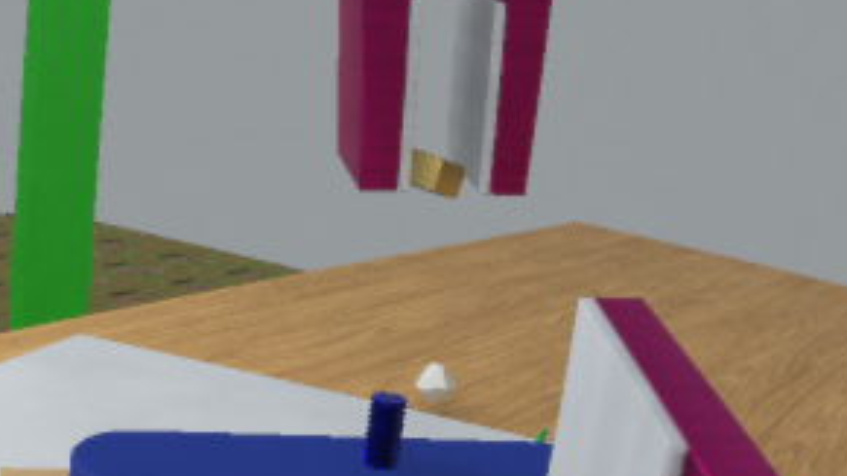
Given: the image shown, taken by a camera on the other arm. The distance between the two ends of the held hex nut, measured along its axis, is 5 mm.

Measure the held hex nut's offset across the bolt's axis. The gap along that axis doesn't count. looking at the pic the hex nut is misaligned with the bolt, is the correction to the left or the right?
to the left
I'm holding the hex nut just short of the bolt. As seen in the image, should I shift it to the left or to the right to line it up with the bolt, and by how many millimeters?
To the left, 0.7 mm
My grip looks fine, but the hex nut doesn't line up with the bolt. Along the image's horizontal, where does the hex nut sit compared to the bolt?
To the right of it.
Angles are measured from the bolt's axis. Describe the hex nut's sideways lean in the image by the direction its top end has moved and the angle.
Right, 12°
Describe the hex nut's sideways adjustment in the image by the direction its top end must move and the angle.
Left, 12°
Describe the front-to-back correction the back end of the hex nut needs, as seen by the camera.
Leaning toward the camera
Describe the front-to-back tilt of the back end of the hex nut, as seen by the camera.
Leaning away from the camera
